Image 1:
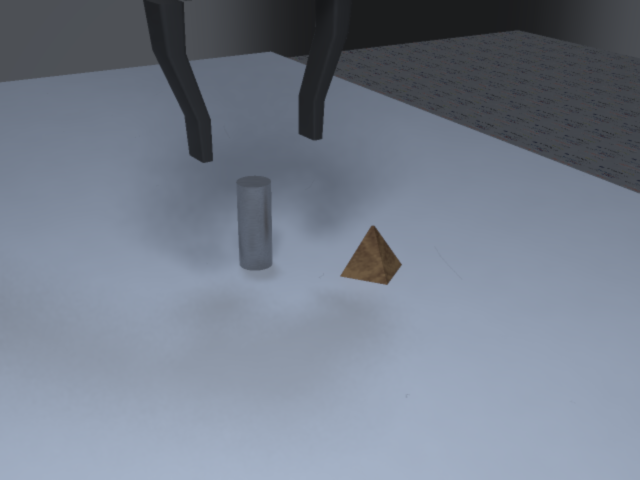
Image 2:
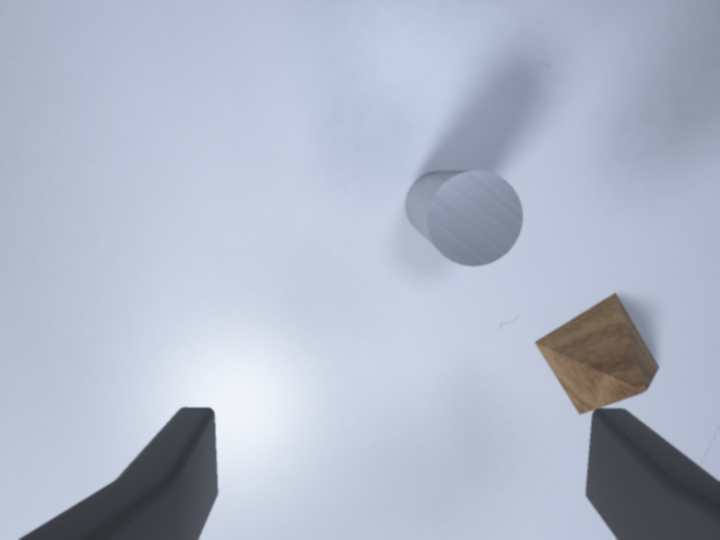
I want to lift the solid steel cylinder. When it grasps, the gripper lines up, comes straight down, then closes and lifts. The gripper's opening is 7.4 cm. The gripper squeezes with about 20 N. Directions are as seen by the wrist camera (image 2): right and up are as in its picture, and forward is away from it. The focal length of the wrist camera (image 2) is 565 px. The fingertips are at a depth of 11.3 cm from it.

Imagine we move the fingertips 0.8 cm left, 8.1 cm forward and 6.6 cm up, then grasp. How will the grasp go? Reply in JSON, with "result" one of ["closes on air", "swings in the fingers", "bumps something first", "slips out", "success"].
{"result": "bumps something first"}

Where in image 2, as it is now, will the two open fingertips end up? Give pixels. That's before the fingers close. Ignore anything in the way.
[254, 182] and [470, 184]

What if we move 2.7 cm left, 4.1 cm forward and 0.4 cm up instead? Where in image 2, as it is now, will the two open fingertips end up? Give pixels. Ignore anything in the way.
[155, 388] and [428, 389]

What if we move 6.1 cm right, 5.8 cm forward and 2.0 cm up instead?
[467, 324] and [712, 325]

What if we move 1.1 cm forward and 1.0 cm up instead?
[229, 390] and [568, 391]

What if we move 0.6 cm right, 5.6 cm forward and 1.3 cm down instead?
[284, 437] and [533, 438]

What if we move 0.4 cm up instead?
[216, 435] and [588, 436]
